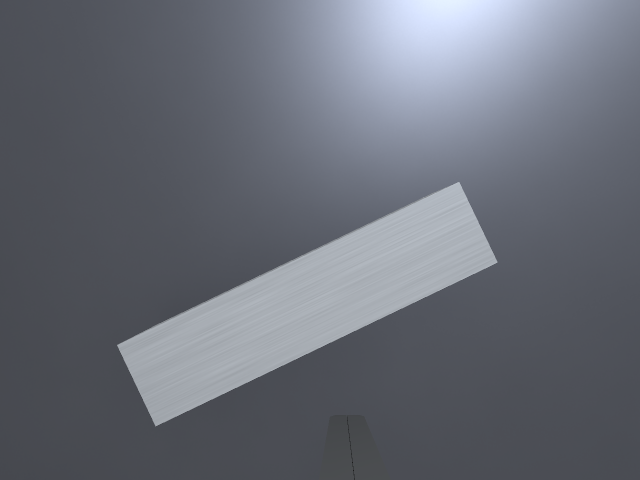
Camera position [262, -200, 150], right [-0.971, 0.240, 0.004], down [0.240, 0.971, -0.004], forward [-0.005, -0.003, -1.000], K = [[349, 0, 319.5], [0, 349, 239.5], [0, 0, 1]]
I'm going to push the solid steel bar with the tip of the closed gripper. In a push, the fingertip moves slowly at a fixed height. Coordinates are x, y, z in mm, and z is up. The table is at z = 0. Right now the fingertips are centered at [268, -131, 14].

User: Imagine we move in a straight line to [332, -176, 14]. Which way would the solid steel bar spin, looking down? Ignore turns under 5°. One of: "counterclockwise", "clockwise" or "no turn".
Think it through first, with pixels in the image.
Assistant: The push goes from [346, 419] to [160, 344].
In the image, it goes mostly left.
The center of mass is at [309, 296].
The push's line passes below the center of mass.
Pushing left, below the center of mass, turns it clockwise.
Answer: clockwise

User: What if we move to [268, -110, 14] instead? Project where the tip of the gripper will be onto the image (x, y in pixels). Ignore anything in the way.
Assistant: [359, 470]
